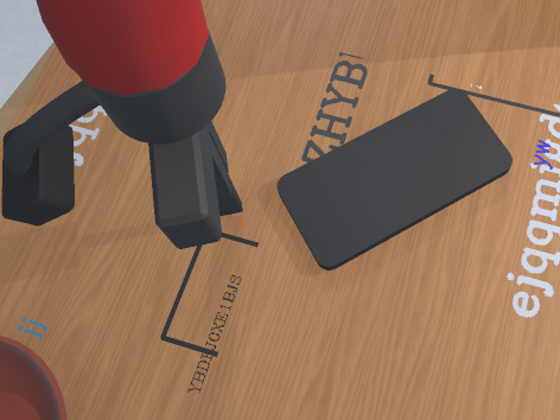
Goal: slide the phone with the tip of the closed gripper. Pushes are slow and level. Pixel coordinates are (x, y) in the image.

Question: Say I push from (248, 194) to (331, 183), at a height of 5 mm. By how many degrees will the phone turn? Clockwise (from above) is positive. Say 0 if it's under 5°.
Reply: 0
